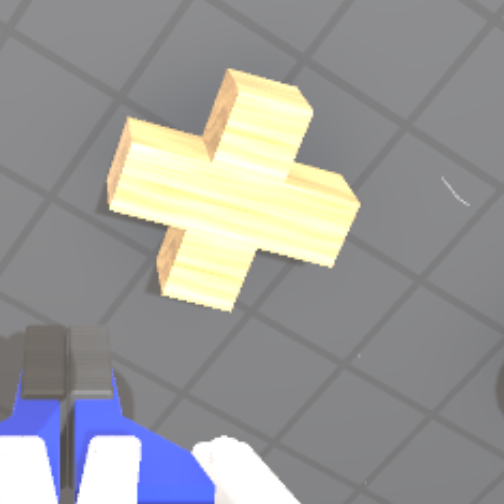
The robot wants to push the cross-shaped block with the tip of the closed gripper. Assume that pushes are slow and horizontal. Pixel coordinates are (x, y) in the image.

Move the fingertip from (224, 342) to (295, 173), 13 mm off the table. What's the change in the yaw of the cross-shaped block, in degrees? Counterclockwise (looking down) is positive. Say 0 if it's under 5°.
37
